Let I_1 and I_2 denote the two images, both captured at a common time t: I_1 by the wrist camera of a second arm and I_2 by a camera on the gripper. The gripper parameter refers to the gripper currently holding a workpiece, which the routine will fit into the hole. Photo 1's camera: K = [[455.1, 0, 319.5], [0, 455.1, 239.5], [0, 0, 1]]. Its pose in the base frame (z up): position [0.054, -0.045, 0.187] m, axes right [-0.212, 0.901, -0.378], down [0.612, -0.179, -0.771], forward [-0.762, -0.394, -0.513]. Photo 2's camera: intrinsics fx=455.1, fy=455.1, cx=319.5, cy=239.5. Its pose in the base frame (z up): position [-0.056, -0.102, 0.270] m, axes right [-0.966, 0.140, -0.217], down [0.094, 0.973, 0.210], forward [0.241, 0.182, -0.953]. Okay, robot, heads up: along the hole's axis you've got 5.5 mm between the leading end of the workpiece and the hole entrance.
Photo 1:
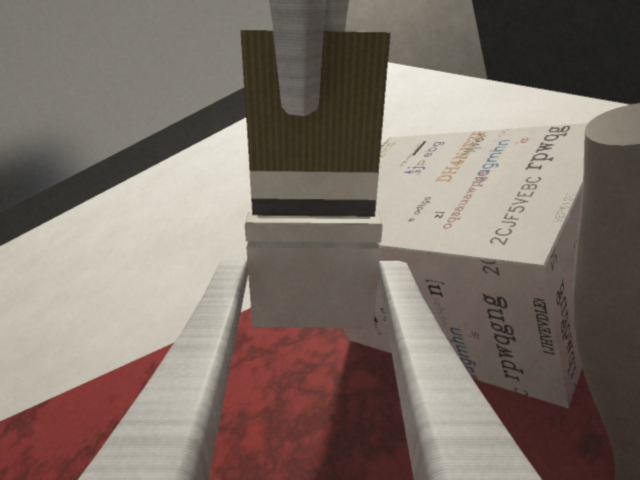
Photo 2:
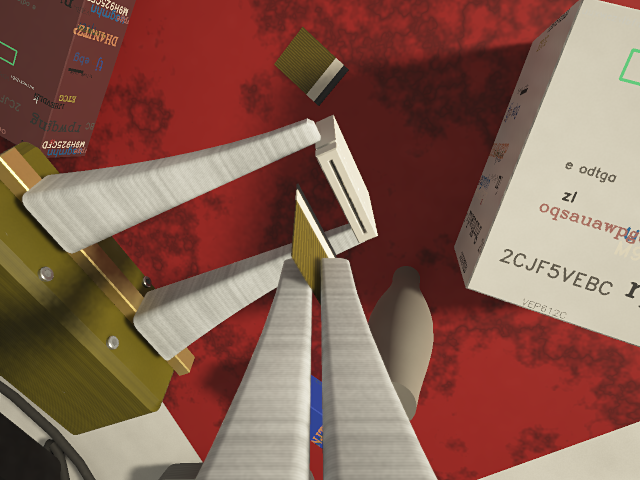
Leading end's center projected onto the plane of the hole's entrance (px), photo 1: (313, 238)
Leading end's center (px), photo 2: (317, 220)

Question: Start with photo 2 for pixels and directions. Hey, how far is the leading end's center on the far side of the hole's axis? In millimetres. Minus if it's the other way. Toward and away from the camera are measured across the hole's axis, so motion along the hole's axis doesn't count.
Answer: +3.6

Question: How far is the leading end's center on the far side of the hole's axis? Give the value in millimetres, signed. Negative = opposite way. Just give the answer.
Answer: +3.6
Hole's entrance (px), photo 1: (313, 217)
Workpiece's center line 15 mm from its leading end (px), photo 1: (314, 147)
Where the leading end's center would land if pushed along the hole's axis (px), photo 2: (317, 211)
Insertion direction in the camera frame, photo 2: [-0.01, -0.53, 0.85]
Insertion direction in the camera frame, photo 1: [-0.01, 0.87, 0.49]
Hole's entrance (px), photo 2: (348, 198)
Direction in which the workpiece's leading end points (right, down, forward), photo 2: [-0.01, -0.53, 0.85]
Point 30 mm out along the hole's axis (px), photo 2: (355, 254)
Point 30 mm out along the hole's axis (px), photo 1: (314, 87)
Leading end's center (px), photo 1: (313, 215)

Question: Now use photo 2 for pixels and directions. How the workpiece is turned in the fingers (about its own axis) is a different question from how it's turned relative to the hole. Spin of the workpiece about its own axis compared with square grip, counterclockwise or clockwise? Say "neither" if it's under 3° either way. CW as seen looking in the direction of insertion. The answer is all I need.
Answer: Counterclockwise

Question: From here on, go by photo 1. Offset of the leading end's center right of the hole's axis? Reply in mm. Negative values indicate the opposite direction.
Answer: 0.0

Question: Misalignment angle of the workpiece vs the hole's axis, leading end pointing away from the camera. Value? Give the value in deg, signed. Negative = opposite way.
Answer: 0
